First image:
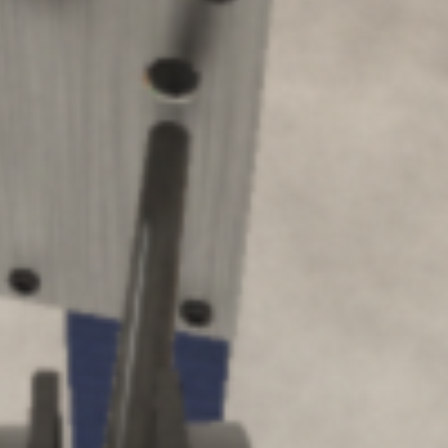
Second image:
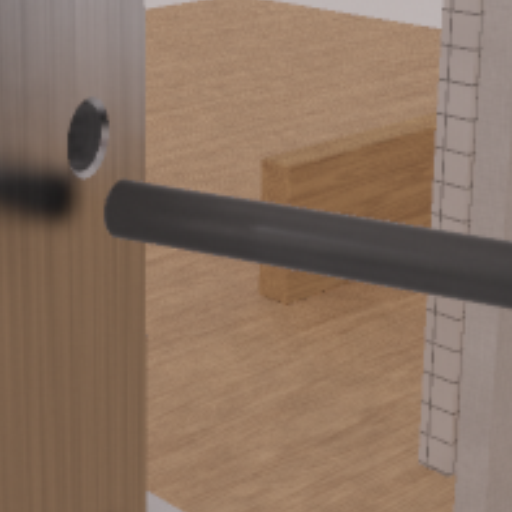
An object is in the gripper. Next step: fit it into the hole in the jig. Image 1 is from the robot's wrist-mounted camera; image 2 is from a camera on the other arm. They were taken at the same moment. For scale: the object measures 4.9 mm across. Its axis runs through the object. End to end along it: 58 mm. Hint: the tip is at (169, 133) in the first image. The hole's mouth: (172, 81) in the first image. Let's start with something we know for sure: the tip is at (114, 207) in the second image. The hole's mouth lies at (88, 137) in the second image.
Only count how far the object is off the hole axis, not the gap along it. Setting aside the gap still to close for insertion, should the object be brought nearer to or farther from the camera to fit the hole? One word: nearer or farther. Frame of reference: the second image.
nearer

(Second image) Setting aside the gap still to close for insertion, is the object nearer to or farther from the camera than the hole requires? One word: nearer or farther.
farther

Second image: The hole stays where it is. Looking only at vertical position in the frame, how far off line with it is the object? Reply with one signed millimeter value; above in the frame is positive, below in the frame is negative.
-5.4 mm
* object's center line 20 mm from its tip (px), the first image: (151, 289)
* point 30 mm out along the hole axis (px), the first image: (128, 320)
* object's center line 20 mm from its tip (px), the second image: (343, 246)
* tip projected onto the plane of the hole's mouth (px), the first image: (172, 118)
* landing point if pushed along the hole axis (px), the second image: (90, 203)
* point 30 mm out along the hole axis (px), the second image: (441, 188)
